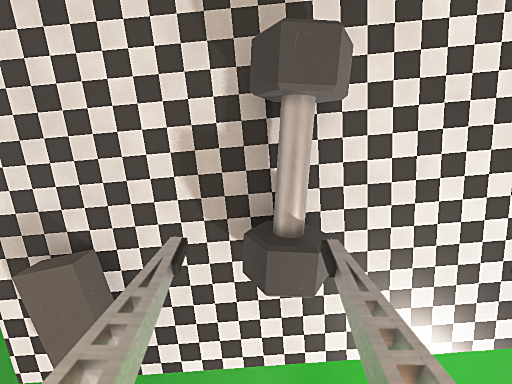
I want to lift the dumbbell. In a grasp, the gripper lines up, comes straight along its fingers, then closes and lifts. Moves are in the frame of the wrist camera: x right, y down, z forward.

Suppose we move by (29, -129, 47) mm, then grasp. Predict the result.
The fingers miss it, and close on air.

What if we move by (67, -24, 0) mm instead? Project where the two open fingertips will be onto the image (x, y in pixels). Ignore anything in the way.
(356, 182) and (488, 184)

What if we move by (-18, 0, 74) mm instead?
(190, 221) and (267, 222)

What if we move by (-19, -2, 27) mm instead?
(163, 228) and (268, 230)

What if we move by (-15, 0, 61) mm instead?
(189, 223) and (273, 225)

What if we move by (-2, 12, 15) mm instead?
(191, 261) and (307, 263)

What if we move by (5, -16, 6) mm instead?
(203, 202) and (328, 205)

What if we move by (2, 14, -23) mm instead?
(176, 301) and (345, 303)
